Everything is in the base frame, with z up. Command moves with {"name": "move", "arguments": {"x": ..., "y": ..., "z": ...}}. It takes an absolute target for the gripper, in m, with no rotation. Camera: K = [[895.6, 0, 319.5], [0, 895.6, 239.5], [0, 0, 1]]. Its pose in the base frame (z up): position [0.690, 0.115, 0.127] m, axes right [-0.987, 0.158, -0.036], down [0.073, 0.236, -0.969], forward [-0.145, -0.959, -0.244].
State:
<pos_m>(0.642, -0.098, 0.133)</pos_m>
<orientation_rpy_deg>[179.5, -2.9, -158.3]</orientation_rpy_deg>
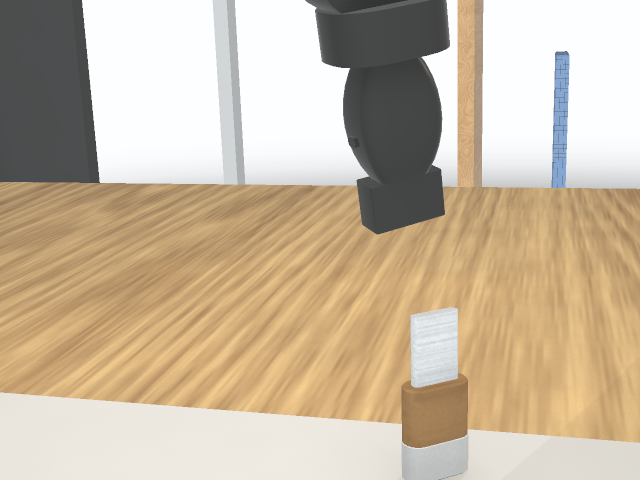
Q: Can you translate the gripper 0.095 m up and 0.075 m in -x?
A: {"name": "move", "arguments": {"x": 0.567, "y": -0.098, "z": 0.228}}
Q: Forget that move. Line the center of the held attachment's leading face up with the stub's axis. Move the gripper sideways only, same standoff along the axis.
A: {"name": "move", "arguments": {"x": 0.633, "y": -0.099, "z": 0.133}}
